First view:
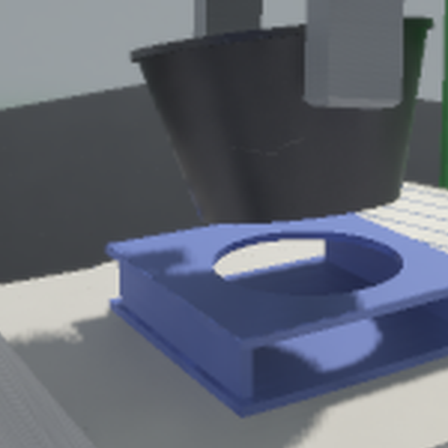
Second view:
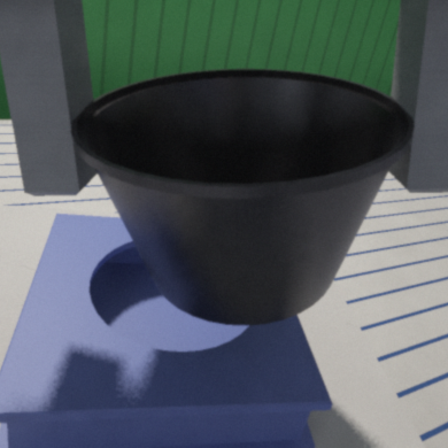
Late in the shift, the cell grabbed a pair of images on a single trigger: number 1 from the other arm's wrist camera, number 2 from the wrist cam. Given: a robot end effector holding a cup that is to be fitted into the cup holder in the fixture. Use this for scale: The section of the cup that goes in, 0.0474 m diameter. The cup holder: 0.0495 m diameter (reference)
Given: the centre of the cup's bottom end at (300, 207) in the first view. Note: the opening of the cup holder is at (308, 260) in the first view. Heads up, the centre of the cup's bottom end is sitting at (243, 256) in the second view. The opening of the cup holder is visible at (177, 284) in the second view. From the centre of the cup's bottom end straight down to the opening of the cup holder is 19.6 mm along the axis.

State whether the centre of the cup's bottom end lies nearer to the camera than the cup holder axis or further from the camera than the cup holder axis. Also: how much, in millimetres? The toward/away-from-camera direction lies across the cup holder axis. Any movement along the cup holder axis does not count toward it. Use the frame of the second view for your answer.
nearer, 8 mm

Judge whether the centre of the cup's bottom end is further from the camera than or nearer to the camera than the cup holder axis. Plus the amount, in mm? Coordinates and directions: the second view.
nearer, 8 mm

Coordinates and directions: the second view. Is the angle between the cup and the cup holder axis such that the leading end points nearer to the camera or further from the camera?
further

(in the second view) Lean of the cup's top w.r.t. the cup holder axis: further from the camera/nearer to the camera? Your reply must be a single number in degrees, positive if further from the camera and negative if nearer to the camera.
-3

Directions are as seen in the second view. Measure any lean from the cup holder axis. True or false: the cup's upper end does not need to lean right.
false

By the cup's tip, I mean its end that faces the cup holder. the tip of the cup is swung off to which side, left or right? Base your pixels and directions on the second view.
right
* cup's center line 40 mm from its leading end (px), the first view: (281, 38)
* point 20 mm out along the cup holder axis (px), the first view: (308, 185)
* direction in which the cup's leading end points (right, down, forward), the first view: [0.11, 0.99, 0.06]
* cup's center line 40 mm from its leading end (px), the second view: (242, 110)
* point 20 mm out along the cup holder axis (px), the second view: (187, 227)
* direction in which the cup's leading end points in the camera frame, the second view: [0.01, 0.89, 0.45]
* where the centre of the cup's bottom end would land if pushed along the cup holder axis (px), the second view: (229, 313)
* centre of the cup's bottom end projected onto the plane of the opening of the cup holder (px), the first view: (300, 285)

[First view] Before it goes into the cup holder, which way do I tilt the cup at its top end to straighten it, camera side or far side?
Camera side

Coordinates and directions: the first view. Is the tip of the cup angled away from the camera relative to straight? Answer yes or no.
no

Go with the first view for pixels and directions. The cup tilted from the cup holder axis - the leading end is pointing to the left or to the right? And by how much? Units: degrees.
right, 6°

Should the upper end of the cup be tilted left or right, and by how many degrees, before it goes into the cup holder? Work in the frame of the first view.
Right, 6 degrees
